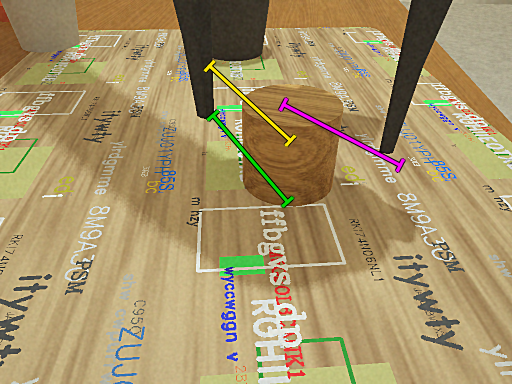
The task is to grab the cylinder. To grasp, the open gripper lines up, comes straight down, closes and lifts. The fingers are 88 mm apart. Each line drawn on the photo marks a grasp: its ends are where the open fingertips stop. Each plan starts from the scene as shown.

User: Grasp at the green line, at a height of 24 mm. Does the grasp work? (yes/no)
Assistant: no

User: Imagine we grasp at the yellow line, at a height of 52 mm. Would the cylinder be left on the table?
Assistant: Yes.
